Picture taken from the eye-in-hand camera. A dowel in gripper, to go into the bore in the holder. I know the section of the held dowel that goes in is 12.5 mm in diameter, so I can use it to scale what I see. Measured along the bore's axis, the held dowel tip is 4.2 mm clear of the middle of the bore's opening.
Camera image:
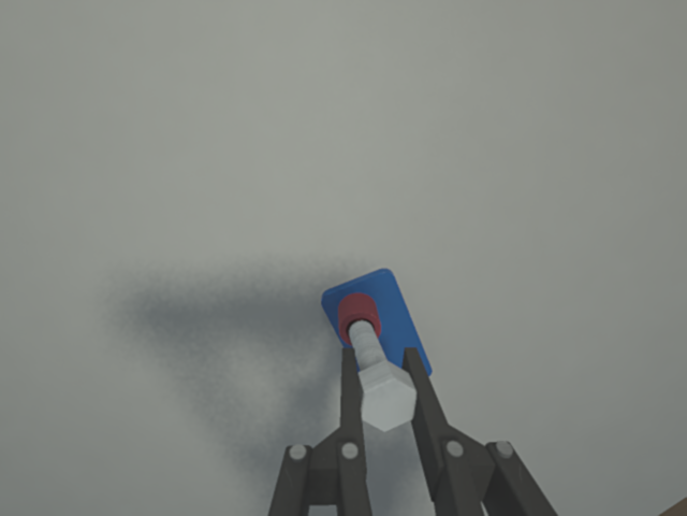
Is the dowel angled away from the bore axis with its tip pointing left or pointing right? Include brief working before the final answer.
Tip at [361, 332]
50 mm back along its center line: [385, 396]
If it were straight, that would be at [372, 410]
The difference has a component of 14.5 px right
At about 2.61 px/mm, that's 14.5 / 2.61 = 5.6 mm
Its back end leans asin(5.6 / 50) = 6° that way, so its tip points left
Answer: Left

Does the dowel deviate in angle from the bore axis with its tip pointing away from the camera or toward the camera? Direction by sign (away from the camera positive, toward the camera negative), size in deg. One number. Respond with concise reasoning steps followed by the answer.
Tip at [361, 332]
50 mm back along its center line: [385, 396]
If it were straight, that would be at [372, 410]
The difference has a component of 10.7 px toward the camera
At about 1.92 px/mm, that's 10.7 / 1.92 = 5.6 mm
Its back end leans asin(5.6 / 50) = 6° that way, so its tip points away from the camera
Answer: 6

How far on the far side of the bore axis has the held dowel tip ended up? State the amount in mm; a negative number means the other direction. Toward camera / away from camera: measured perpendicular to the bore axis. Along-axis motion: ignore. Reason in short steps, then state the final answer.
Tip at [361, 332], bore at [360, 330]
Gap along the axis ≈ 4.2 mm
Pushed straight in, it lands at [360, 327]
Its miss has a component of 2.9 px toward the camera
Scale that way ≈ 1.56 px/mm
Offset = 2.9 / 1.56 = 1.9 mm
Answer: -1.9

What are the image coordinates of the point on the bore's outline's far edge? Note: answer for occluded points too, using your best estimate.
[362, 342]

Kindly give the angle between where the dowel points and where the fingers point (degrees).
11 degrees

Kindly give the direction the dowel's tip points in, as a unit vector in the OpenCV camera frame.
[-0.14, -0.28, 0.95]

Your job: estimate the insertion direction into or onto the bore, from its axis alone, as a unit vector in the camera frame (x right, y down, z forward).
[-0.04, -0.41, 0.91]

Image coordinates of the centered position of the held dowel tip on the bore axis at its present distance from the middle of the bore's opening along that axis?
[361, 335]
